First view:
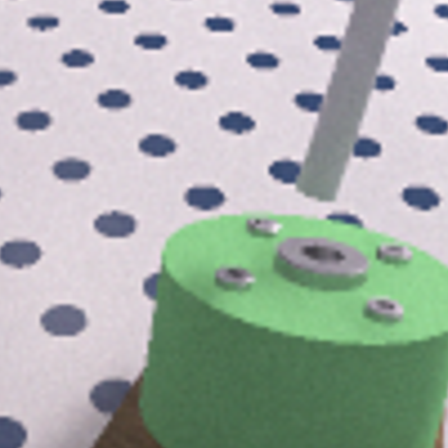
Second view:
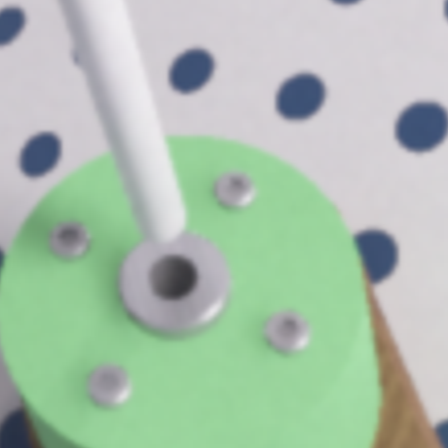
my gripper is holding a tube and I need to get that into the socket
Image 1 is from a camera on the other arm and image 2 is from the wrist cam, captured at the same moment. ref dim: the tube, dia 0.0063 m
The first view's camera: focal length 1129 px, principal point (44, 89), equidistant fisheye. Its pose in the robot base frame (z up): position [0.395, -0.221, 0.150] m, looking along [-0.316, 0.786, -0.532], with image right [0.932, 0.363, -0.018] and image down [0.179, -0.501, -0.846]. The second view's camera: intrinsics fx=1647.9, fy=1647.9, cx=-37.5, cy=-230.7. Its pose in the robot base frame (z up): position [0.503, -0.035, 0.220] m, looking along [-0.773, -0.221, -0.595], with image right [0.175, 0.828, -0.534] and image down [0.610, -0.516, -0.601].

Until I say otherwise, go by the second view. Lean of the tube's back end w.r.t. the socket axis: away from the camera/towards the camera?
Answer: Towards
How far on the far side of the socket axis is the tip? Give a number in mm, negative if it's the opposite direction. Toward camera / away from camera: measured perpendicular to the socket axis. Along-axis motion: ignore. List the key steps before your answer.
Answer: The second view: tip at (160, 218), socket at (172, 277)
The first view: tip at (315, 192), socket at (322, 253)
Let g be the gap along the axis, d the offset away from the second view's camera, and s the offset to the right in the second view
s ≈ 0.6 mm
In the second view it looks 7.1 mm out along the axis: 0.53 g + 0.85 d = 7.1
In the first view it looks 8.6 mm out along the axis: 0.93 g + 0.03 d + 0.36 s = 8.6
Solving: g = 8.9 mm, d = 2.8 mm
=> 2.8
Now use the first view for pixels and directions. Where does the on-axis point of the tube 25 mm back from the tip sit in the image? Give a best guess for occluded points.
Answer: (368, 31)
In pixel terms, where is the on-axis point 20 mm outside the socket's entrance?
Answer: (346, 124)
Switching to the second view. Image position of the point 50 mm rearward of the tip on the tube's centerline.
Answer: (91, 5)
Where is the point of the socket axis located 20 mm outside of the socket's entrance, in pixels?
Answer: (145, 186)
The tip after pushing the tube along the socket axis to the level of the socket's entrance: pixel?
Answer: (171, 257)
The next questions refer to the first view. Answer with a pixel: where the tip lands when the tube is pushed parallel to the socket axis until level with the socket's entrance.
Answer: (305, 248)
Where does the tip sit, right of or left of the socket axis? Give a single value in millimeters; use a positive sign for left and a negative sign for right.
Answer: 2.7
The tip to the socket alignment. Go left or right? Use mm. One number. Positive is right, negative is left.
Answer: 2.7
